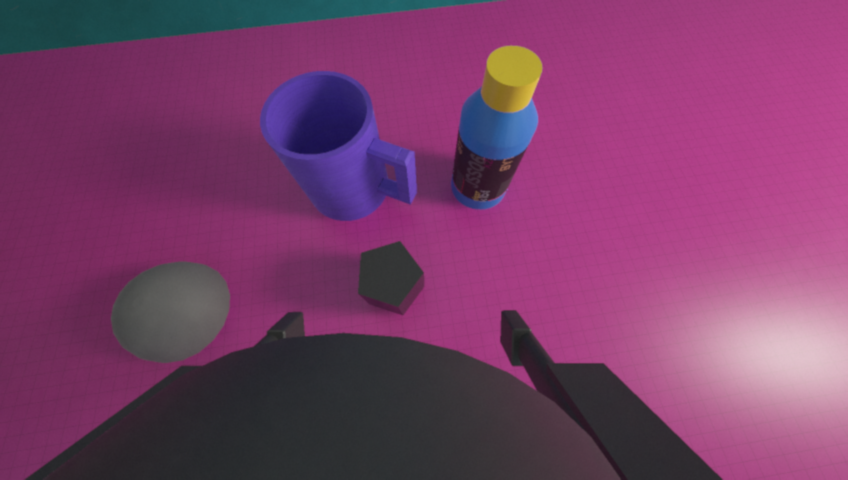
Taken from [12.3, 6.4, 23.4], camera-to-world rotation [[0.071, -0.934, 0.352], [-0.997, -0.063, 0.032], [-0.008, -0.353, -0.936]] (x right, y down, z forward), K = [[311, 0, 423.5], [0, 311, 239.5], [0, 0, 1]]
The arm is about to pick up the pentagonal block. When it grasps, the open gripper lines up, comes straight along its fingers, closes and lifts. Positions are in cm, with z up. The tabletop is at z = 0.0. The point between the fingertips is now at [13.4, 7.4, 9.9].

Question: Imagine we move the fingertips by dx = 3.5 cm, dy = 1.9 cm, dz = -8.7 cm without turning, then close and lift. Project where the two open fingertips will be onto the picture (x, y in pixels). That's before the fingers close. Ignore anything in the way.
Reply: [333, 286] and [447, 285]

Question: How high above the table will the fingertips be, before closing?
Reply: 1.3 cm

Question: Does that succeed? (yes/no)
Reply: yes

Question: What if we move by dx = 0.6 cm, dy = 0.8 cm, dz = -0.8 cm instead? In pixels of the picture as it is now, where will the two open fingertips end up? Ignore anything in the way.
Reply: [296, 314] and [477, 313]

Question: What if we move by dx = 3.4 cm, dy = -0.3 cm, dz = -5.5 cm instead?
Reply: [353, 279] and [484, 278]
